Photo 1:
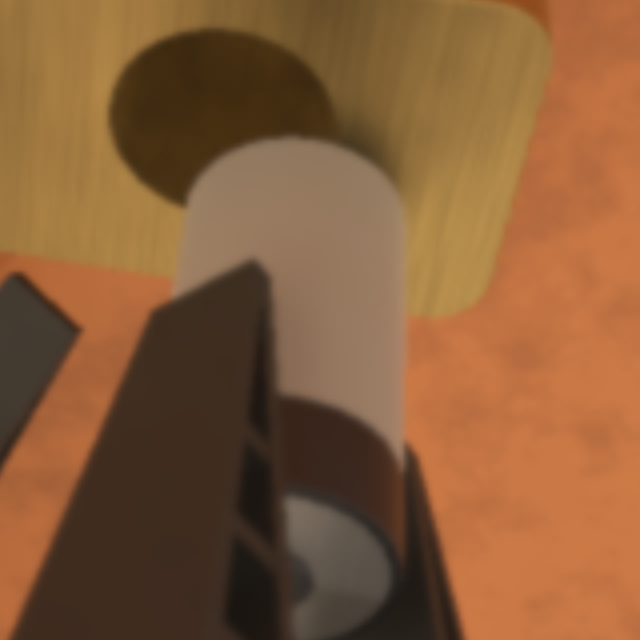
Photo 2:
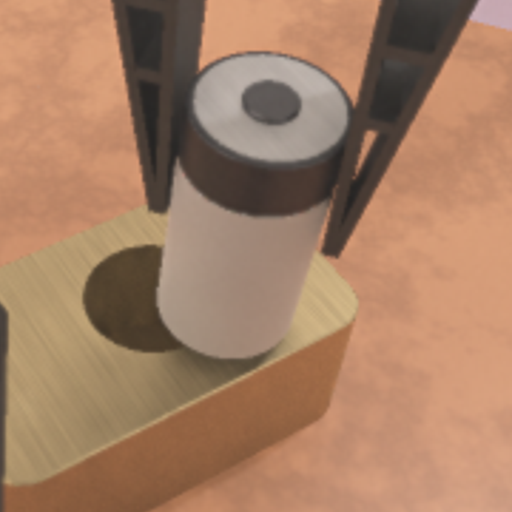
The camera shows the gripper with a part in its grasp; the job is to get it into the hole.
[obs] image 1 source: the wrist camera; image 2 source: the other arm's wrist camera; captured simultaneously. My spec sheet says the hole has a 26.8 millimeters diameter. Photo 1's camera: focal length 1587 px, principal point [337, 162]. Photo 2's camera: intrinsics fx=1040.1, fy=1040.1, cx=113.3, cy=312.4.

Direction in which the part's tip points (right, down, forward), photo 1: [0.04, -0.64, 0.77]
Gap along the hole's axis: 3 mm
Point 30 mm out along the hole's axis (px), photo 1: [187, 298]
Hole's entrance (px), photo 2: [151, 296]
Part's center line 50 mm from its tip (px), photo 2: [270, 105]
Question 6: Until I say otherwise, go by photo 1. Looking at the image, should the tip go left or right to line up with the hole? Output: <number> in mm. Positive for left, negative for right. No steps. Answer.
+10
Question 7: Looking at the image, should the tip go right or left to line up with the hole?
Left
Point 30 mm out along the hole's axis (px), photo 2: [156, 187]
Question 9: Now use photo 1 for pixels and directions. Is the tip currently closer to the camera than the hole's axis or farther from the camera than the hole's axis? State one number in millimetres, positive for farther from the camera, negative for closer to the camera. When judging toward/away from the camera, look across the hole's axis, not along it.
+10
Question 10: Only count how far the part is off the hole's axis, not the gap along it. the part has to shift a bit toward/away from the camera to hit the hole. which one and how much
toward, 10 mm
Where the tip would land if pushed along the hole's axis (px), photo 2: [224, 311]
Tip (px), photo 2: [225, 303]
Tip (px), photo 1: [295, 221]
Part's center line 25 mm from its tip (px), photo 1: [282, 378]
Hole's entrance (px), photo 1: [222, 126]
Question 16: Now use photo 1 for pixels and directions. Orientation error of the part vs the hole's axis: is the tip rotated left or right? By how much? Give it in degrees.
Left, 1.9 degrees
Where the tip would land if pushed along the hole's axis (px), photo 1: [297, 208]
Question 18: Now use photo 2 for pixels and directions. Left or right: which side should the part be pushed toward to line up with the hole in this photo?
left
